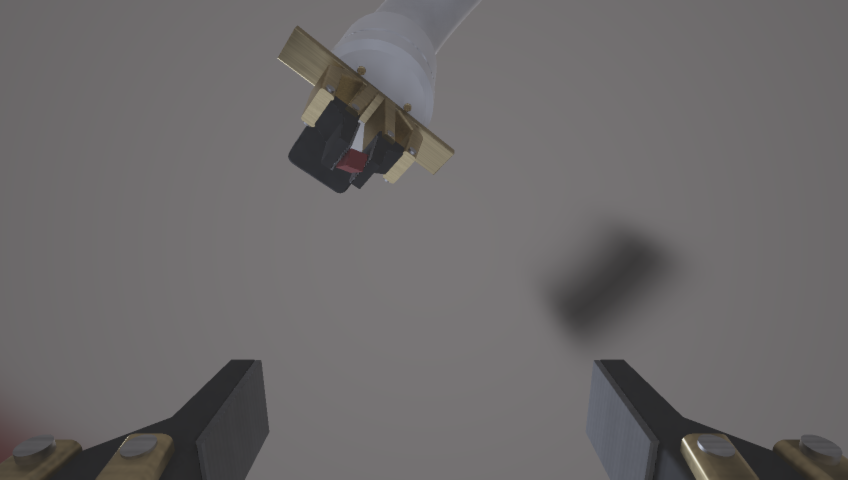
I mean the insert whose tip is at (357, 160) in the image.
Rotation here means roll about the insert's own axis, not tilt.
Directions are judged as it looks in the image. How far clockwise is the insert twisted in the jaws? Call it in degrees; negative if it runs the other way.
-13.6
